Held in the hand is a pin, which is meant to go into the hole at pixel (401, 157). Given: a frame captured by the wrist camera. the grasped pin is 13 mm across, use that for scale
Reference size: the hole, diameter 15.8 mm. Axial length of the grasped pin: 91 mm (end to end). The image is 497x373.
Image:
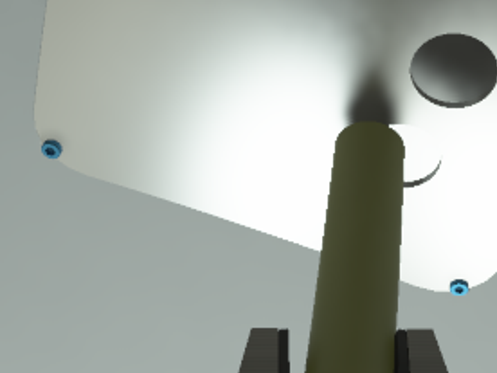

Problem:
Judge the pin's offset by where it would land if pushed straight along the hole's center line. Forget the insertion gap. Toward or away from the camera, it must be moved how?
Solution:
Away from the camera

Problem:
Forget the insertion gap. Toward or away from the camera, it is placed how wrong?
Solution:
Too much toward the camera

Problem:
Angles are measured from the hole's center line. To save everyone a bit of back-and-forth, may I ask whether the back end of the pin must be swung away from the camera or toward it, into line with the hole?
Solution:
Toward

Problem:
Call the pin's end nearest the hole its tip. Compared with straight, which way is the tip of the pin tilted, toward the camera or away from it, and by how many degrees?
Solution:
Toward the camera, 7°

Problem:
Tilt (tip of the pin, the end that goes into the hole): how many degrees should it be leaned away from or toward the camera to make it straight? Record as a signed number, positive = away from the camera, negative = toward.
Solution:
7°

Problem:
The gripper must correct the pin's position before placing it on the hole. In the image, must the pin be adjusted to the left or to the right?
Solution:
To the right
